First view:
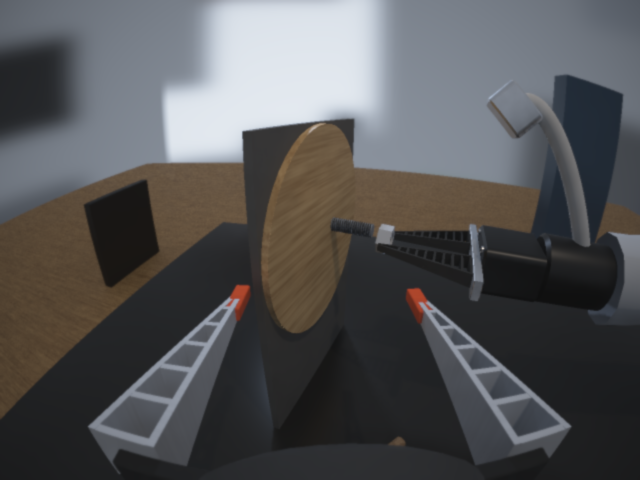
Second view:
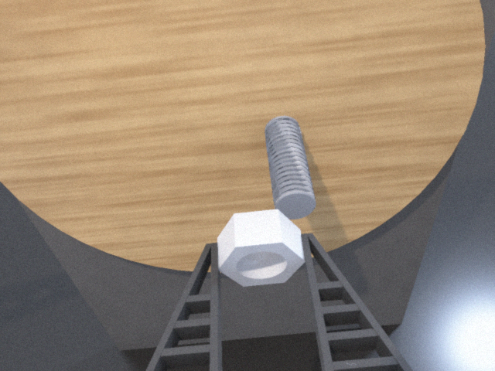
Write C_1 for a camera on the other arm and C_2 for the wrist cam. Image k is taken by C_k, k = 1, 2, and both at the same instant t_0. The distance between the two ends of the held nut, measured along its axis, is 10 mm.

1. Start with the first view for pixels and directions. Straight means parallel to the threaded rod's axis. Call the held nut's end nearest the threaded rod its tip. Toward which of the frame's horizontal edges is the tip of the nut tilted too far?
Toward the top edge
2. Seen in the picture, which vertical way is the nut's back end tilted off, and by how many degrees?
Down, 3°
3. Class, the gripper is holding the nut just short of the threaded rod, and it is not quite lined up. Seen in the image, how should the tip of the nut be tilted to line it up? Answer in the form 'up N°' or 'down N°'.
down 3°
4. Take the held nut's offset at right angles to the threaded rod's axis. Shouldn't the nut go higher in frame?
Yes
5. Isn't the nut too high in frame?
No
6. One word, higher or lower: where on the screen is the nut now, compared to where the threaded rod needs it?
lower
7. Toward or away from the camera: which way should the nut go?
Away from the camera
